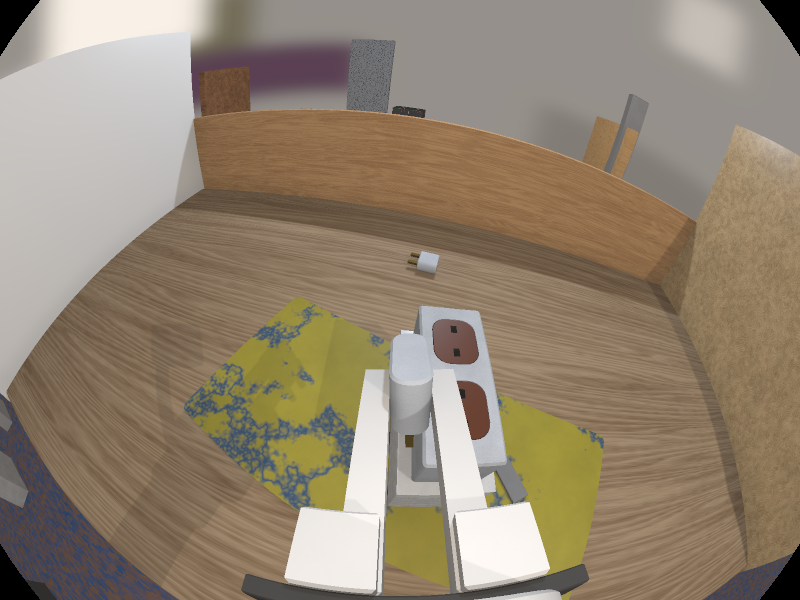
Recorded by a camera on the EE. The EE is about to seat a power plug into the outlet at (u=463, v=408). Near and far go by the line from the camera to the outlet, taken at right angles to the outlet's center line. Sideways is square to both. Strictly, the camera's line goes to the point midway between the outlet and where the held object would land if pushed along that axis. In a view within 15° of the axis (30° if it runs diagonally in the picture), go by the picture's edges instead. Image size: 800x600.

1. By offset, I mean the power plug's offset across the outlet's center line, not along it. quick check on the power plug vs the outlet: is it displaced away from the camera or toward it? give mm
toward the camera, 34.4 mm
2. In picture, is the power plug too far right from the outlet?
No
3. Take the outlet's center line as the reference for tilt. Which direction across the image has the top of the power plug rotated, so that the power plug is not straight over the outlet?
Left
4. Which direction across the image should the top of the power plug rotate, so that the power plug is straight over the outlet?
Right
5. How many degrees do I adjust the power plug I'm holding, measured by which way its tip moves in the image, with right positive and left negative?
-16°
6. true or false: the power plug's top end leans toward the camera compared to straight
false
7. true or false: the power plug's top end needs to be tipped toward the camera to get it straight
true
